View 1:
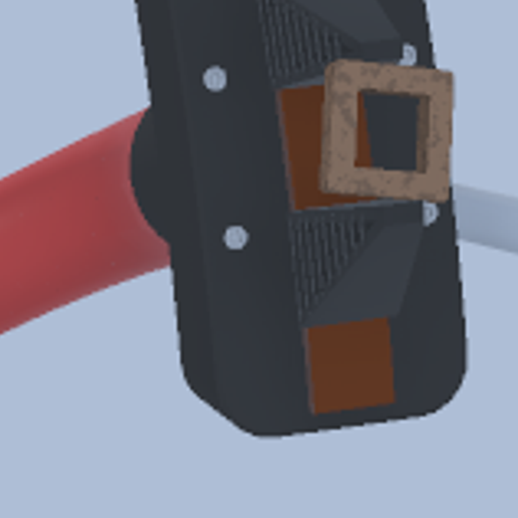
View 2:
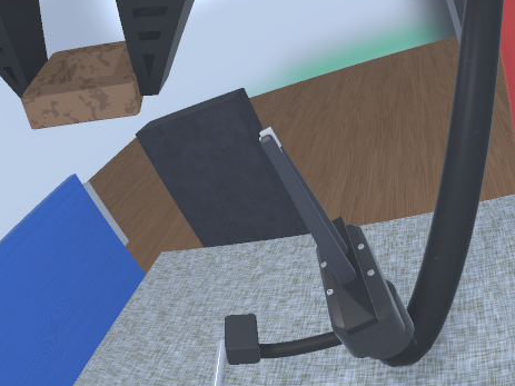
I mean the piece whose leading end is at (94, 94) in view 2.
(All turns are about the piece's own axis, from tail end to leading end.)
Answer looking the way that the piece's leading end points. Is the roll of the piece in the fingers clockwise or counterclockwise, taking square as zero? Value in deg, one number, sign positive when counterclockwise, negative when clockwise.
11.6

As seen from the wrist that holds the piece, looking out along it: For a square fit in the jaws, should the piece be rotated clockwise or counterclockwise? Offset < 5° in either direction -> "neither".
Clockwise

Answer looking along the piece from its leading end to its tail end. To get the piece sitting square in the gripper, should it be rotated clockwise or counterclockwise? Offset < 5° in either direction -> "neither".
Counterclockwise
